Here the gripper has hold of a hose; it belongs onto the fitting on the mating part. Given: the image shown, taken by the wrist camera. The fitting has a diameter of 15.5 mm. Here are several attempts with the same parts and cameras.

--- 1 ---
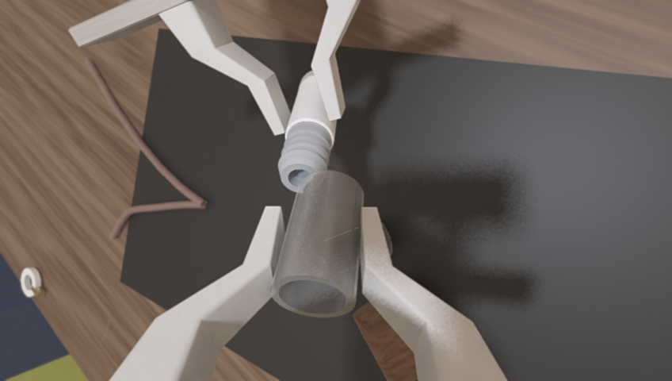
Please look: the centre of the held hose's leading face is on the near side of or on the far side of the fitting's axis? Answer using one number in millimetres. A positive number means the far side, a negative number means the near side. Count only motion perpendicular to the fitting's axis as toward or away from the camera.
1
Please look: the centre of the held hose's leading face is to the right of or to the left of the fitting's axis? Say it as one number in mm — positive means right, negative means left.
10
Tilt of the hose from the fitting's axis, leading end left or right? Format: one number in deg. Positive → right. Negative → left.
2

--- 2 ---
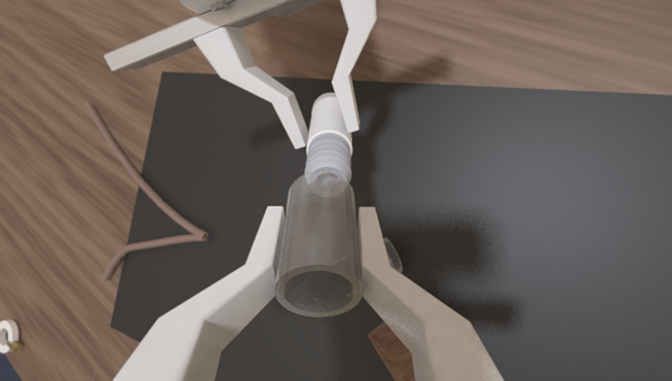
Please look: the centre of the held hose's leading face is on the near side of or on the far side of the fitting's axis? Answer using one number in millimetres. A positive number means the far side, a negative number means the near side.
1
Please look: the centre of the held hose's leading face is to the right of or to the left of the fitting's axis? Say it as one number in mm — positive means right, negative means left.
-2
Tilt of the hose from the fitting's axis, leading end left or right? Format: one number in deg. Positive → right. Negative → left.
-2

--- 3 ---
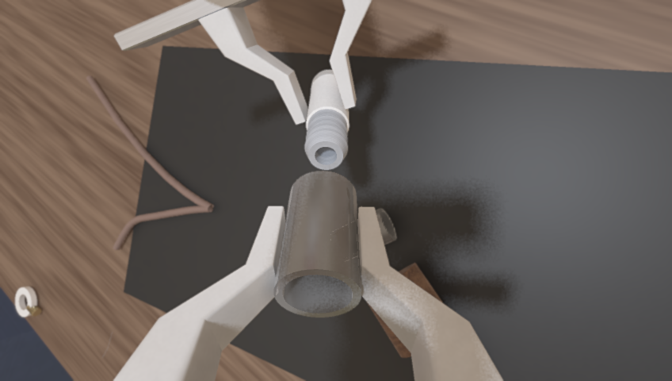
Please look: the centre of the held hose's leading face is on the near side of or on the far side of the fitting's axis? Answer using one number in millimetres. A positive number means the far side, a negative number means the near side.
0
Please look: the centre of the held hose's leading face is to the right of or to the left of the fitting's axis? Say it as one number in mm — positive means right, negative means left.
0
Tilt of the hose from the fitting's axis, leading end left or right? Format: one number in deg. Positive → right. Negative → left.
0

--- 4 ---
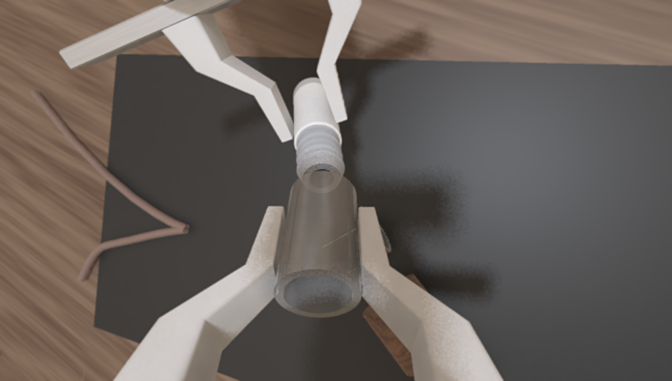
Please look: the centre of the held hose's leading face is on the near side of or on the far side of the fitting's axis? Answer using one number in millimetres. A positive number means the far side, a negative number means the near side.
2
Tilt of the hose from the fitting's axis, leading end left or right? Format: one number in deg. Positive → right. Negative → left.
6
